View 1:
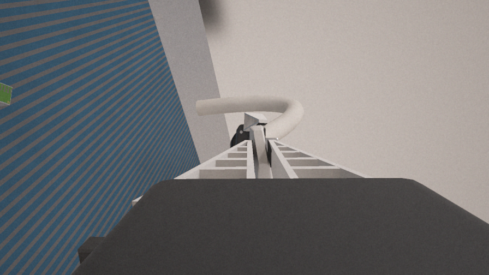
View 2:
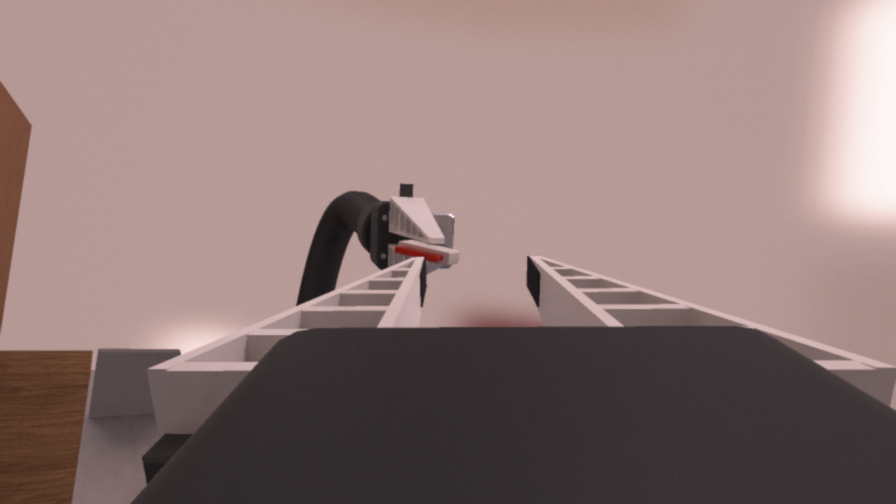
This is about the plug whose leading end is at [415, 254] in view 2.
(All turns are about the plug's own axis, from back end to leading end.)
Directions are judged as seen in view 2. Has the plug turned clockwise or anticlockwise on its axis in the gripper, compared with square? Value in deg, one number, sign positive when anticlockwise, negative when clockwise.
-6.9

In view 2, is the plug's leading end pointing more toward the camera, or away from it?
Toward

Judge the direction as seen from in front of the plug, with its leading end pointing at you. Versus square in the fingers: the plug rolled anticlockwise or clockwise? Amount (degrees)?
Clockwise, 6.9°

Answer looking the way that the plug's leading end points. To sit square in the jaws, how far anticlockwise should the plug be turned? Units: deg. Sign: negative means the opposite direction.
-6.9
